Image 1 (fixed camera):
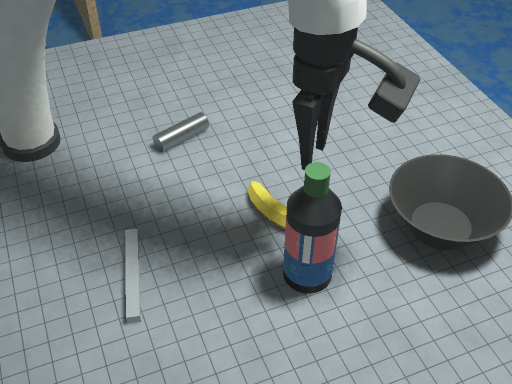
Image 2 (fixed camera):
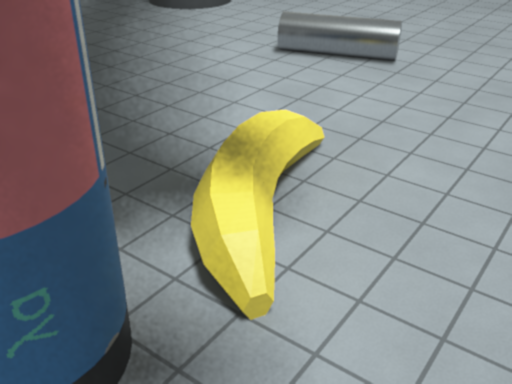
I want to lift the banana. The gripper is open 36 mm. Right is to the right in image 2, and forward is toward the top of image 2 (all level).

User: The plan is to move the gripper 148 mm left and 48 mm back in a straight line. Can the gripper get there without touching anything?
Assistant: No
